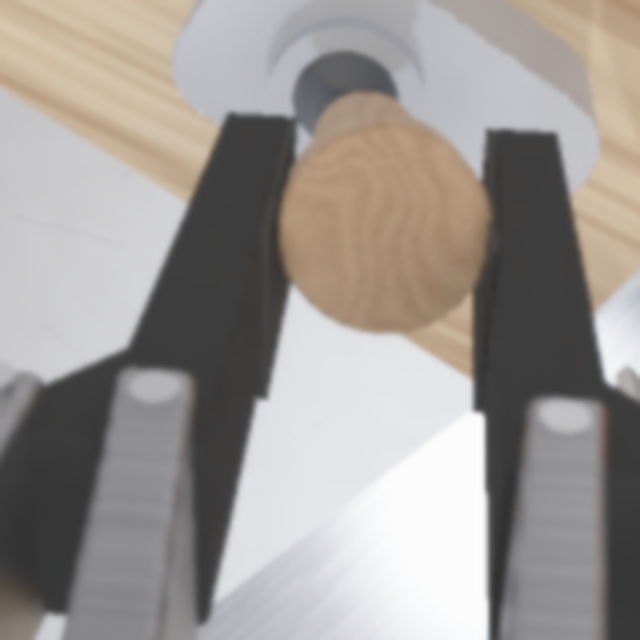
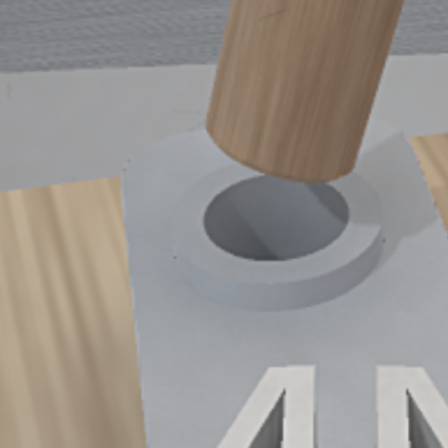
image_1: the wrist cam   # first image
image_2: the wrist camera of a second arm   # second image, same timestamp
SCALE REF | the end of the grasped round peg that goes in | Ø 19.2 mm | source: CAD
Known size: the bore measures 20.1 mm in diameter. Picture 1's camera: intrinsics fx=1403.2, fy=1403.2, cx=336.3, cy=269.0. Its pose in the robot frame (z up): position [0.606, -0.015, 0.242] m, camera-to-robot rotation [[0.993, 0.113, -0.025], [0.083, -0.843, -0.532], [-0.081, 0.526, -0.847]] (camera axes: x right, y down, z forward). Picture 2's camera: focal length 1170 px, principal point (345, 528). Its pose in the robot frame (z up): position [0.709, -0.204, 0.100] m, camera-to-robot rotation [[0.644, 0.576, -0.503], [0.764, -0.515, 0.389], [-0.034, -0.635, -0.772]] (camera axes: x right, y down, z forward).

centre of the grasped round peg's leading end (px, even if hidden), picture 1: (366, 145)
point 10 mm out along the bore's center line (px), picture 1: (341, 124)
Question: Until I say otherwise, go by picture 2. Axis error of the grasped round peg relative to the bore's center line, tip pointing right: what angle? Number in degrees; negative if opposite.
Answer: -19
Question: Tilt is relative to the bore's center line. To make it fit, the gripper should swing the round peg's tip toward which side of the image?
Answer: Right
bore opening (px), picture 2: (276, 215)
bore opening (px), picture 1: (345, 100)
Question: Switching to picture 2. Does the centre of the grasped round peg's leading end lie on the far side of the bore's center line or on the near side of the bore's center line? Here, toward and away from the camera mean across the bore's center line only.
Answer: near side
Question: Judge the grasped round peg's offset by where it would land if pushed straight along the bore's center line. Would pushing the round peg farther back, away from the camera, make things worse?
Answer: No
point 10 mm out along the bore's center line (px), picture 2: (270, 151)
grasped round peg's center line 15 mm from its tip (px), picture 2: (309, 31)
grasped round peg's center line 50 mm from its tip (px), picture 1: (374, 182)
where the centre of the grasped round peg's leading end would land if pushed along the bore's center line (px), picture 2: (286, 237)
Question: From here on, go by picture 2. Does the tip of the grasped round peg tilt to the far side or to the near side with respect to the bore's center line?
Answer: near side
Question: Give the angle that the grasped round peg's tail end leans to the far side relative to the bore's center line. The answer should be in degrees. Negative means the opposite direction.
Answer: 10
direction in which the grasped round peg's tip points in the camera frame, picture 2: [-0.27, 0.75, 0.60]
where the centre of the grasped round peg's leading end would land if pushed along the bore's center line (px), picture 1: (370, 113)
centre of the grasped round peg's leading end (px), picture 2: (279, 150)
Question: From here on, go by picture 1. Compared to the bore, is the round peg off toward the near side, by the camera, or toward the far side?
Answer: Toward the far side, 2 mm.
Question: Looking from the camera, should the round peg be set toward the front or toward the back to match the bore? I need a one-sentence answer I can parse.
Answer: It should be set toward the front.
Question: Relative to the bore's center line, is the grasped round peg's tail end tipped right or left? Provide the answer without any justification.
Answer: right
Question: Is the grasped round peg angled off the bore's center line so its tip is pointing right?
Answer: no
